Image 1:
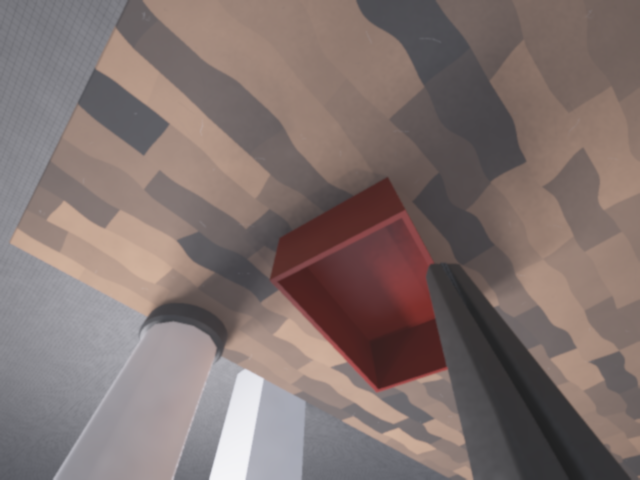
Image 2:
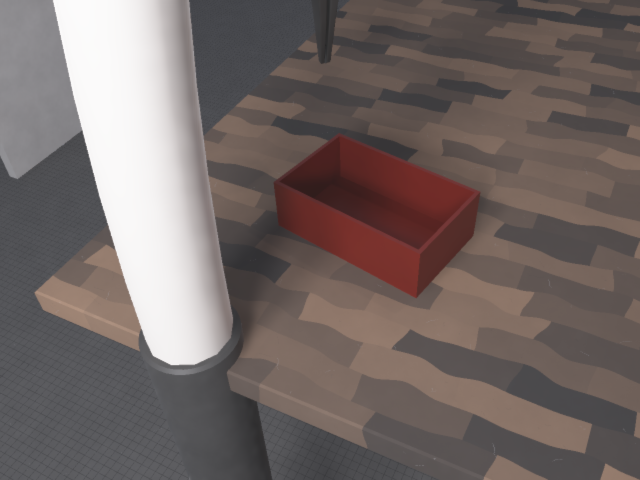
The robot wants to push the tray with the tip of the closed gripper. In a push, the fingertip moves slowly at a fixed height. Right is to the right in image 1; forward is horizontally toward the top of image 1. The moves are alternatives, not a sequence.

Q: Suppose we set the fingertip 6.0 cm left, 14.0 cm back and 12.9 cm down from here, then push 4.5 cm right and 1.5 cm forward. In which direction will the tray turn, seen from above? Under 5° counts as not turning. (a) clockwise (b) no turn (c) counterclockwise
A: b

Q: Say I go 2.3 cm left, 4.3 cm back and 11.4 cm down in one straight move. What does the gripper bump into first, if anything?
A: The tray

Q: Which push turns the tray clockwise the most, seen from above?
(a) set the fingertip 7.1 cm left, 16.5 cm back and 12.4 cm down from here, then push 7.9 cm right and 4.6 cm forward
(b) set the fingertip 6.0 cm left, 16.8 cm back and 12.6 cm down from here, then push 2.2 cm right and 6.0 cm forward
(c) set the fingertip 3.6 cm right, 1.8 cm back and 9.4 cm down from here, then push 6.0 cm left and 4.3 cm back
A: (b)

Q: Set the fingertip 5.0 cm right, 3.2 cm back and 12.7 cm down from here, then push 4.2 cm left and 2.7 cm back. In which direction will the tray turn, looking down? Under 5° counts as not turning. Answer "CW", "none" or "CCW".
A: CCW

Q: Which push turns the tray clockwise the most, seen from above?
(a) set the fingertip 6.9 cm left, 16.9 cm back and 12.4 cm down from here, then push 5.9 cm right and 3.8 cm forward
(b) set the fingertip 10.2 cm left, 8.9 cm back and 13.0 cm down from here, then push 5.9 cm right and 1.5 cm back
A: (b)

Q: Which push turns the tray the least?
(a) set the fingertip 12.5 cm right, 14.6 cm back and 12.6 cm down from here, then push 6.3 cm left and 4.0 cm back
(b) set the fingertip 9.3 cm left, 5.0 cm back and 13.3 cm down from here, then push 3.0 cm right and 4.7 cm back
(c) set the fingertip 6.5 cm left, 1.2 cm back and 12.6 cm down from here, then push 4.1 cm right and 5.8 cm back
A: (c)

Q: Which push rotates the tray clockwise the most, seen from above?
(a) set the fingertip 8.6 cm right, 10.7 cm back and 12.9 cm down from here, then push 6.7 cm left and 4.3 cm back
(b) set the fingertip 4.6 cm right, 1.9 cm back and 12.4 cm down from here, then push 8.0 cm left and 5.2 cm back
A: (a)

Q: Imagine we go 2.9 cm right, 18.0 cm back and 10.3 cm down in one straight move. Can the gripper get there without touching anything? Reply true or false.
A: true

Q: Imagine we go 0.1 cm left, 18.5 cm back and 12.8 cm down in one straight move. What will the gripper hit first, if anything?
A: The tray
